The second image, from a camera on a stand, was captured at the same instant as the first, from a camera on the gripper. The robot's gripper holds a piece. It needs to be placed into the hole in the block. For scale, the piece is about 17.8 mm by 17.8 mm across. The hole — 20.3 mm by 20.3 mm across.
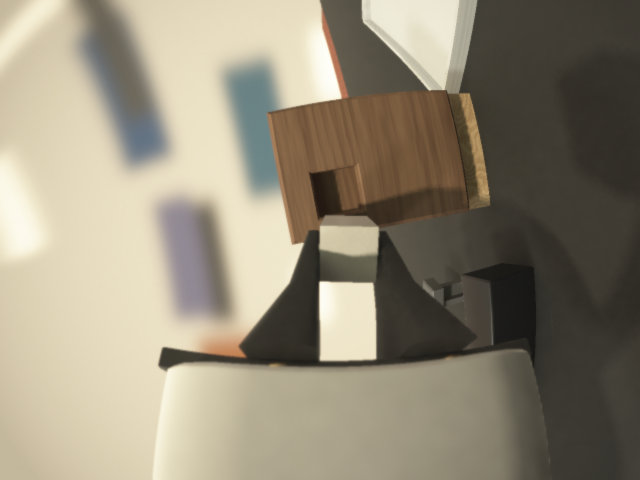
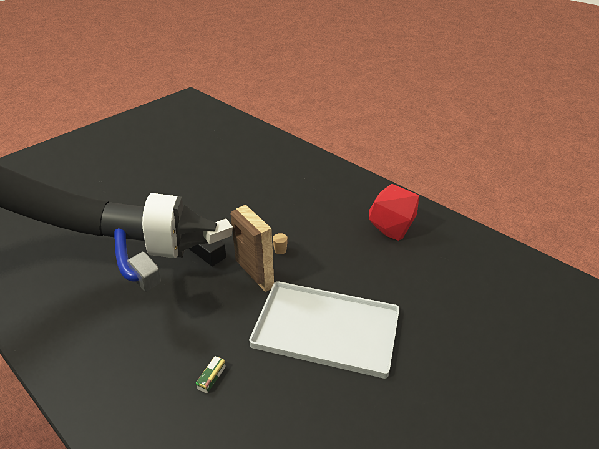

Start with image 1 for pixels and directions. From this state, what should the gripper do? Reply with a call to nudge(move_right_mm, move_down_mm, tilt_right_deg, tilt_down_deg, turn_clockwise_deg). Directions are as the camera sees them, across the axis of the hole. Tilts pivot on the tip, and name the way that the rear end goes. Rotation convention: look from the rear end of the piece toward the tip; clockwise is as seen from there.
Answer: nudge(-3.0, -19.3, 4, -1, -11)
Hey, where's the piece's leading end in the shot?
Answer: (345, 236)
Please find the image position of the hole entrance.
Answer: (338, 191)
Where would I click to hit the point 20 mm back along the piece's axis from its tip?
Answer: (347, 245)
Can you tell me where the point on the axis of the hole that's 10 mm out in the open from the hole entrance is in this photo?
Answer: (340, 191)
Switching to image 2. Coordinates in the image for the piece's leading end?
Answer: (229, 227)
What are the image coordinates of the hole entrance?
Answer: (238, 233)
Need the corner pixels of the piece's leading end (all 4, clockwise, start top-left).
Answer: (226, 218), (232, 227), (231, 235), (225, 227)
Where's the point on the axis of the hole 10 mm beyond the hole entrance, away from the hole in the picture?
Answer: (232, 236)
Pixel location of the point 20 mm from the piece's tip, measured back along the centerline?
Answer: (216, 231)
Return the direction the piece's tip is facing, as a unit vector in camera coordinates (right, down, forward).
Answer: [0.81, -0.31, 0.50]
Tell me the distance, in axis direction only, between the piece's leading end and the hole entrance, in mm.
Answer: 4
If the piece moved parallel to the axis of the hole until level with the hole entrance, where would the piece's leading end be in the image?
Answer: (231, 226)
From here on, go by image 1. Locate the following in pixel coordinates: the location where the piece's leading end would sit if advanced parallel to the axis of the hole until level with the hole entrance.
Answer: (344, 235)
